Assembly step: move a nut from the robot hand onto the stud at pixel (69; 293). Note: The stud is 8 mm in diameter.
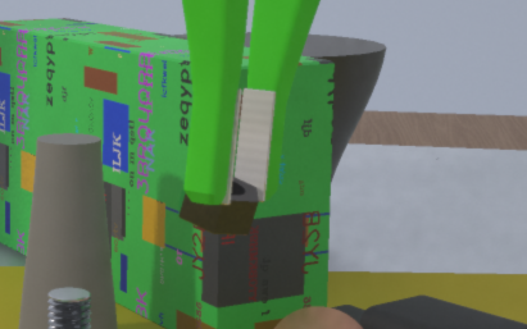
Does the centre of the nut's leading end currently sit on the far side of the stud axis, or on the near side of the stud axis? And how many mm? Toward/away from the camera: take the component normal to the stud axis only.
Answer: Far side, 4.4 mm
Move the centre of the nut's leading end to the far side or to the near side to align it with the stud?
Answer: Near side
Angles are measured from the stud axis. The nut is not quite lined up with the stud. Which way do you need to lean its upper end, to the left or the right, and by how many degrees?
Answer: To the left, 14°
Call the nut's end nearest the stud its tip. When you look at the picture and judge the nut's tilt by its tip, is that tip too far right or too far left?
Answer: The tip is too far left.
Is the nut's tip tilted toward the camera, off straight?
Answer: No.
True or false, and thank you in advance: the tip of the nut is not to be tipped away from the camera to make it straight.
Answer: True
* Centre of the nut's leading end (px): (212, 219)
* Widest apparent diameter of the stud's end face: 42 px
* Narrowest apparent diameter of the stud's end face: 12 px
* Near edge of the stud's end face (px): (68, 299)
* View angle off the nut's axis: 69 deg
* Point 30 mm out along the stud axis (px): (70, 130)
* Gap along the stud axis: 13.3 mm
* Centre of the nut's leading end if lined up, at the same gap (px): (69, 221)
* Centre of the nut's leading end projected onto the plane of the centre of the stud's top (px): (211, 290)
